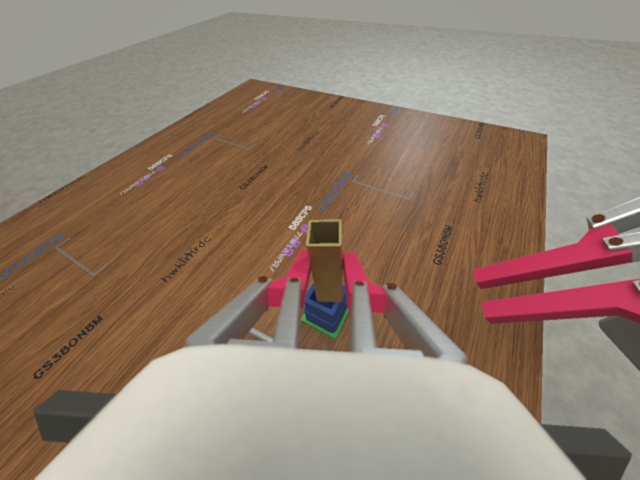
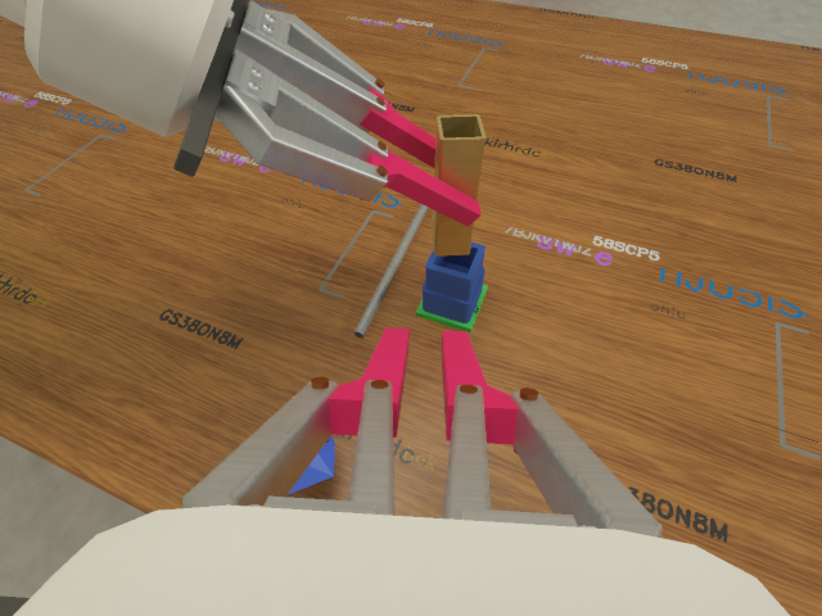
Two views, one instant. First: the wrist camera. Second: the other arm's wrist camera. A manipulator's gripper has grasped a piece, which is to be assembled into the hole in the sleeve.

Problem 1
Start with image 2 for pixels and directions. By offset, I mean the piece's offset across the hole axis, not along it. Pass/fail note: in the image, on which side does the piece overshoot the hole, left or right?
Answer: Left
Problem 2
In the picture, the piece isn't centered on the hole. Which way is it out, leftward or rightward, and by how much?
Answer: Leftward, 3.8 mm
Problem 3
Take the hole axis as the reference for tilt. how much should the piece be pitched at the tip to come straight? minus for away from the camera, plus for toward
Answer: -2°
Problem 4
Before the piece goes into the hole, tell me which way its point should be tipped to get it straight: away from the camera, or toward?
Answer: Away
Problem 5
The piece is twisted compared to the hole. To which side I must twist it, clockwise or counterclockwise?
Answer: Clockwise
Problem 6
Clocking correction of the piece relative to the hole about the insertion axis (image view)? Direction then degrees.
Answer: CW 25 deg
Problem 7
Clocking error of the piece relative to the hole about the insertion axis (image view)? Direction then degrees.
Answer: CCW 25 deg
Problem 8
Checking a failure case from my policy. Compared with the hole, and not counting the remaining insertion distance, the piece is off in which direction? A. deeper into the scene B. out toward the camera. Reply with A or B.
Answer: B
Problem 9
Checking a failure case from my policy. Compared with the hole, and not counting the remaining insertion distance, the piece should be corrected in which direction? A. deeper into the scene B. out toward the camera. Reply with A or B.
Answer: A
